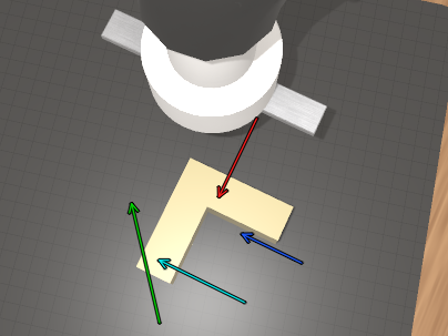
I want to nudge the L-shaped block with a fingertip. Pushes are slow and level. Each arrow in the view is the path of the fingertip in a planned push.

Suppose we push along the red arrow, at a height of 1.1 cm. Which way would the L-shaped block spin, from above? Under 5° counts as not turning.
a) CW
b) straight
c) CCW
b
